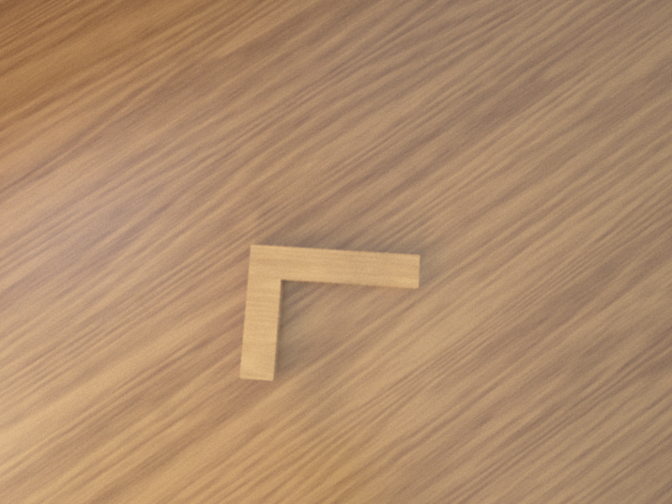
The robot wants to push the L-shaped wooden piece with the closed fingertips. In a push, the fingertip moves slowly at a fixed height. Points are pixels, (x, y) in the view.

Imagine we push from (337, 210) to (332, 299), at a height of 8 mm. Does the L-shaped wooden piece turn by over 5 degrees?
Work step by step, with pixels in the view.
In the view, it goes mostly down.
The center of mass is at (308, 288).
The push's line passes right of the center of mass.
Pushing down, right of the center of mass, turns it clockwise.
Answer: Yes
